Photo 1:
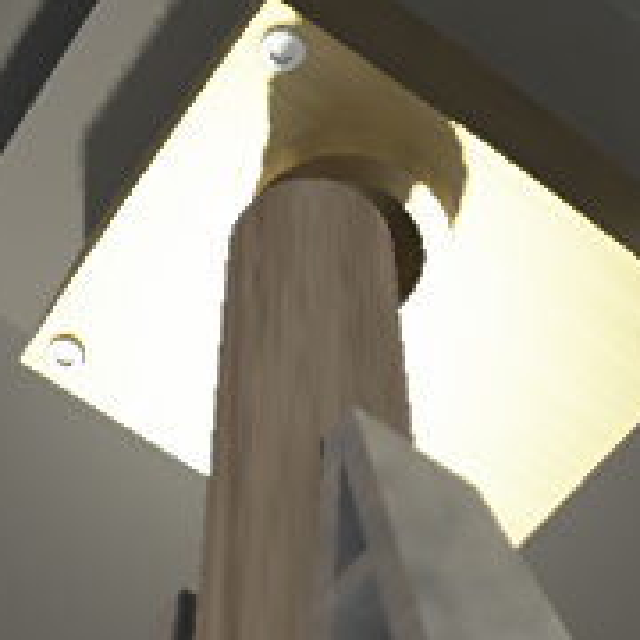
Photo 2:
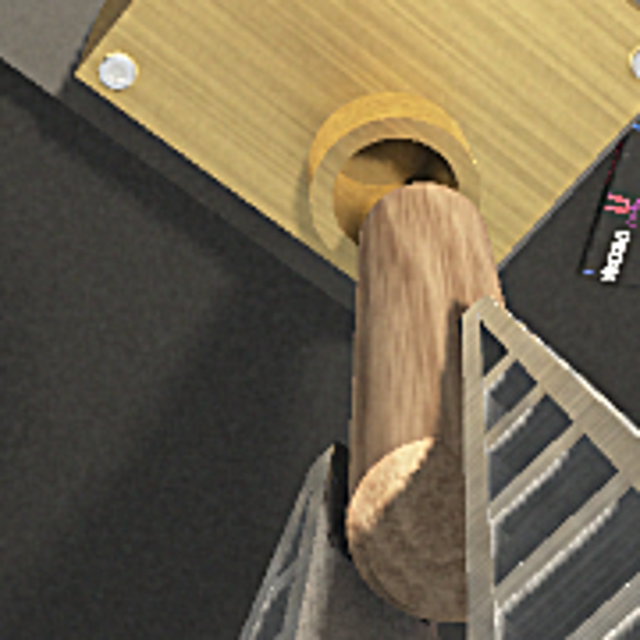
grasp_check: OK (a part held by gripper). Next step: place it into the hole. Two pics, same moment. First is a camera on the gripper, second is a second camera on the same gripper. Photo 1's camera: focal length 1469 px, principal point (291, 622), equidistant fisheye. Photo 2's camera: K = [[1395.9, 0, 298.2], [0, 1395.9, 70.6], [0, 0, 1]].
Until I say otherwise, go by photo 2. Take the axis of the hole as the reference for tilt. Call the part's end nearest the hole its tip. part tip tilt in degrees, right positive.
4

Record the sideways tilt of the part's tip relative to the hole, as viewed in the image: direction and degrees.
Right, 4°

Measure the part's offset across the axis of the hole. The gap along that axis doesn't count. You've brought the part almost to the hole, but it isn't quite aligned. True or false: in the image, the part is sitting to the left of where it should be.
False

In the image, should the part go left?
Yes

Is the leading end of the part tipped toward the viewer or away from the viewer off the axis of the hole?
away

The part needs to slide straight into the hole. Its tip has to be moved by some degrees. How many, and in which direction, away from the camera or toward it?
6 degrees, toward the camera.

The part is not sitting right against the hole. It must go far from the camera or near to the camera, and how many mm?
Near to the camera, by 5.6 mm.

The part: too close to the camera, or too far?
Too far
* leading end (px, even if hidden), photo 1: (309, 246)
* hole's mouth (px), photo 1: (345, 255)
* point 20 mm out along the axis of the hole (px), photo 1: (335, 318)
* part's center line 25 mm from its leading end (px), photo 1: (311, 344)
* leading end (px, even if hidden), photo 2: (423, 241)
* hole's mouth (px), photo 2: (395, 197)
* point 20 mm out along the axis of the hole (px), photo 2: (407, 247)
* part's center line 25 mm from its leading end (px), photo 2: (428, 297)
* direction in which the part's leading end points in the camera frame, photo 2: [0.06, -0.22, 0.97]
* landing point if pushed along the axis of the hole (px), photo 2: (418, 222)
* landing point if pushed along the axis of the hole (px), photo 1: (314, 224)
